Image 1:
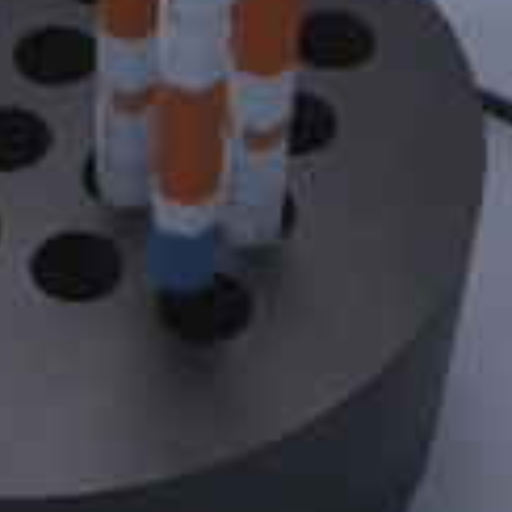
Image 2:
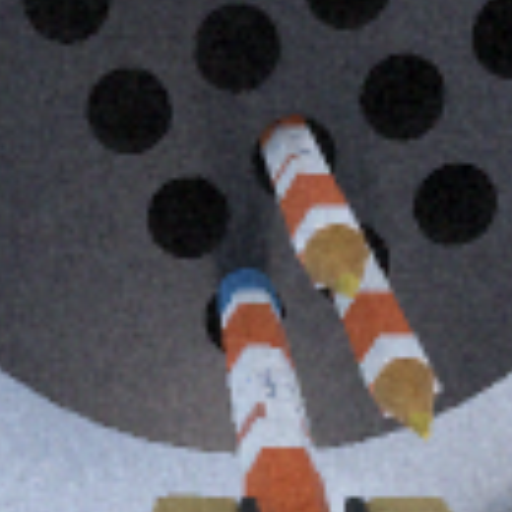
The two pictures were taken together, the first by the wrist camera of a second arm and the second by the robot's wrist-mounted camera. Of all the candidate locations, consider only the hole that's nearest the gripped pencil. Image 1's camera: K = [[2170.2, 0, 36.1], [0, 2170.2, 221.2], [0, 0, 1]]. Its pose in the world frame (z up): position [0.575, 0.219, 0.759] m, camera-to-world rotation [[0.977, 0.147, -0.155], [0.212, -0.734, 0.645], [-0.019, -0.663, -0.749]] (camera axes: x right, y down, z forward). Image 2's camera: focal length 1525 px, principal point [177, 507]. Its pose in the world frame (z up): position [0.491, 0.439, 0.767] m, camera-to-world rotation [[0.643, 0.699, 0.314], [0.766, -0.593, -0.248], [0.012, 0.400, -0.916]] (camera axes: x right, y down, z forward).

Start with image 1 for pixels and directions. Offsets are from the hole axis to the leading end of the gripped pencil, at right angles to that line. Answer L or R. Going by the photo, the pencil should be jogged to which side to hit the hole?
R
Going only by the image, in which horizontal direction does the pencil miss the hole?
Leftward
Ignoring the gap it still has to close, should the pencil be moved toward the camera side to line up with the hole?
Yes
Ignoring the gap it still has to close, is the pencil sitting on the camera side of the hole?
No
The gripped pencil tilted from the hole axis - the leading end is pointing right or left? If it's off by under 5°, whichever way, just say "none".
none
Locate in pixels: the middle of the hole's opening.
[204, 306]
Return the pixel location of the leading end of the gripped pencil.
[182, 271]
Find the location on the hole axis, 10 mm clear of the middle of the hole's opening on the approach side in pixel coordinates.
[207, 257]
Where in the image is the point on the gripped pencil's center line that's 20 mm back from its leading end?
[187, 170]
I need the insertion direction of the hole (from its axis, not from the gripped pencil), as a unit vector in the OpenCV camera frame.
[0.02, 0.66, 0.75]
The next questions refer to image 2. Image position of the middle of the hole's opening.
[244, 319]
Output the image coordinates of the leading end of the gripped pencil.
[246, 295]
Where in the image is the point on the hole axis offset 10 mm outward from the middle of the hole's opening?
[248, 338]
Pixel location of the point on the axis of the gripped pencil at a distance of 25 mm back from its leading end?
[256, 343]
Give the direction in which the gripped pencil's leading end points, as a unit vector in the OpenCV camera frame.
[-0.01, -0.40, 0.92]
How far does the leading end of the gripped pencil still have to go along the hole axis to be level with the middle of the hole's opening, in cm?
0.3 cm
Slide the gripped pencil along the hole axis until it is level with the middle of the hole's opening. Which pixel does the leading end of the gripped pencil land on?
[245, 290]
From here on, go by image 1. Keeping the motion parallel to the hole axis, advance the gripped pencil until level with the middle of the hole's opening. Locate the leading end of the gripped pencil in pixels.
[181, 284]
